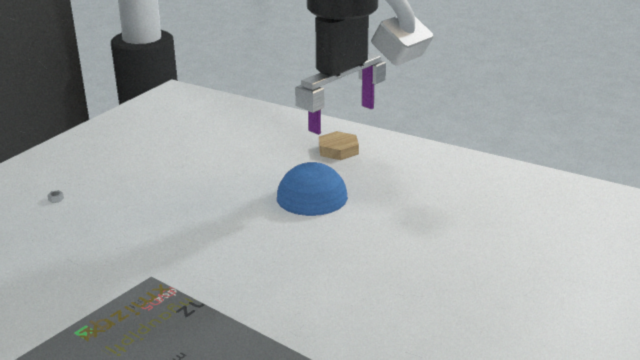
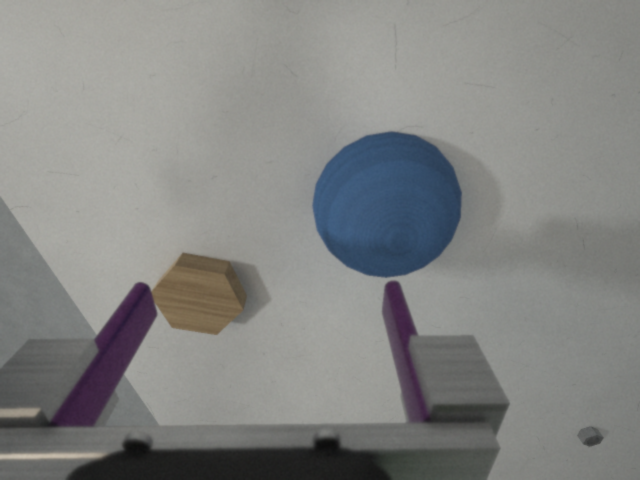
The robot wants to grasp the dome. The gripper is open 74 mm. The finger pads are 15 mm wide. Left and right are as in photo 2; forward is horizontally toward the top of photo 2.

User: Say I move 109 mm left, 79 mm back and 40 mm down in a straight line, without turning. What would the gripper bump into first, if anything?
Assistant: Nothing
